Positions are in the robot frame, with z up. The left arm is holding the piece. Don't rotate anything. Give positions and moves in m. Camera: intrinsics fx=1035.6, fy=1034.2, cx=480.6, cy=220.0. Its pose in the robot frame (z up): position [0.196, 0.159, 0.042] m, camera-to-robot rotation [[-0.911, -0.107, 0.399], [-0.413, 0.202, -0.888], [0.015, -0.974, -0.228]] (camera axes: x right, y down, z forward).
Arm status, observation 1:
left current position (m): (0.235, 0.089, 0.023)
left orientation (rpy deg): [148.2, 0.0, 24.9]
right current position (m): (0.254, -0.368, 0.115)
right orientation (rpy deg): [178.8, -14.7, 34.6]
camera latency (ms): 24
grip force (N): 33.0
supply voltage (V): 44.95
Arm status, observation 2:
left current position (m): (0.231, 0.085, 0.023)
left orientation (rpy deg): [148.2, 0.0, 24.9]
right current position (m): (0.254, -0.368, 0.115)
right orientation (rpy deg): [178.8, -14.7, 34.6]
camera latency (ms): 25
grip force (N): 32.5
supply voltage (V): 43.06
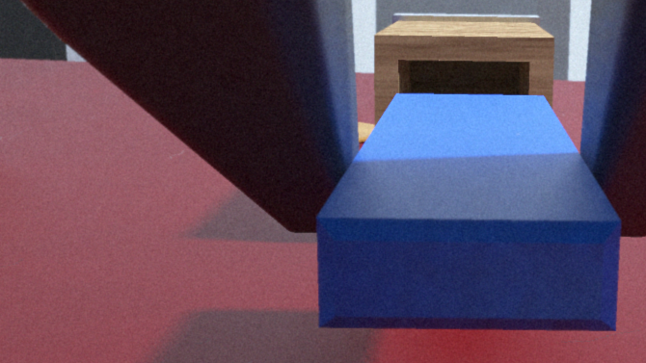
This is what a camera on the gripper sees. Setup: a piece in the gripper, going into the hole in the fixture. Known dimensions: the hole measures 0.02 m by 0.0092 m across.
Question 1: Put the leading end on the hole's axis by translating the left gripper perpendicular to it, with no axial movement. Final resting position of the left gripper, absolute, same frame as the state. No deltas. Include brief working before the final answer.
Now at (0.231, 0.085, 0.023)
Move by (0.001, 0.000, 0.000)
x: 0.231 + 0.001 = 0.232
y: 0.085 + 0.000 = 0.085
z: 0.023 + 0.000 = 0.023
So: (0.232, 0.085, 0.023)
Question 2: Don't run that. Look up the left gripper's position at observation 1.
(0.235, 0.089, 0.023)
